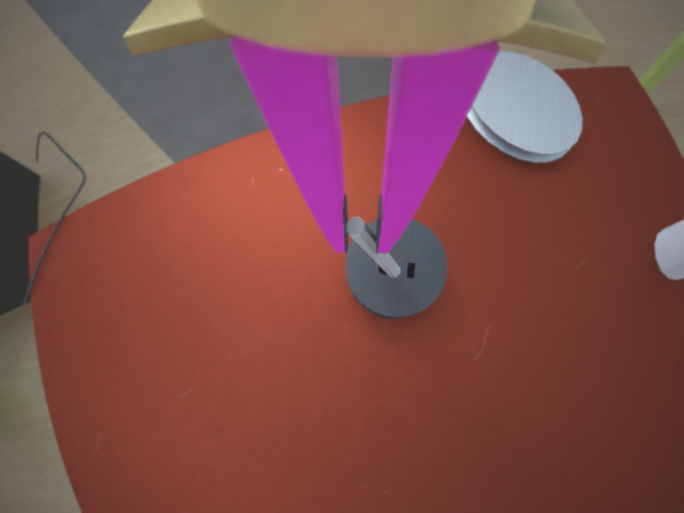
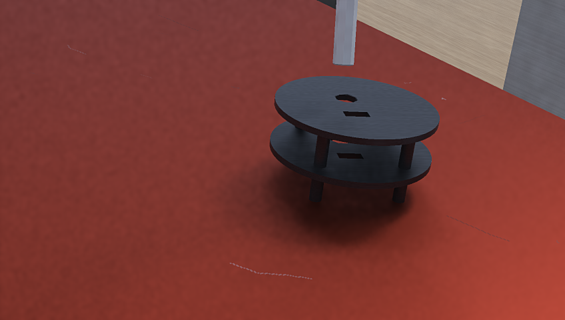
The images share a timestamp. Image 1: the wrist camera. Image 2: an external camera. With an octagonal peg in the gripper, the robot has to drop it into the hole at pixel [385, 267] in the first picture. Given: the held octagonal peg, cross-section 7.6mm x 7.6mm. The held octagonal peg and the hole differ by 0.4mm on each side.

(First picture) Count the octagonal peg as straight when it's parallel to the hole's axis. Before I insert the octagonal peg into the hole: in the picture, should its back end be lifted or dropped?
Dropped
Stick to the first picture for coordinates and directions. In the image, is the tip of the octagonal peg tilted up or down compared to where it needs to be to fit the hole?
down
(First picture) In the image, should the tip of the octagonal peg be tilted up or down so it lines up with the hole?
up
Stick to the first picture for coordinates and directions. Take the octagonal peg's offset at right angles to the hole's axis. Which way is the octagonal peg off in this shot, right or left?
It's off to the right.
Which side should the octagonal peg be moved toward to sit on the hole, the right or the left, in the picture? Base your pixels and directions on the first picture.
left
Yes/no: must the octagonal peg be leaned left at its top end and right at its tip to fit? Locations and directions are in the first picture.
no
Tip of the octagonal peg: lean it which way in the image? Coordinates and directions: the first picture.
Left
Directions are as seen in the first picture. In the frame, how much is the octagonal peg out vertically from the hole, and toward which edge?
5.0 mm, toward the bottom edge
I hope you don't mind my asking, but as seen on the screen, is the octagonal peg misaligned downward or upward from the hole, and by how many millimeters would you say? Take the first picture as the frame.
Downward, 5.0 mm
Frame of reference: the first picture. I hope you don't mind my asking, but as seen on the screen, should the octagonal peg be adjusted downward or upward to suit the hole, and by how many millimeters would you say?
Upward, 5.0 mm
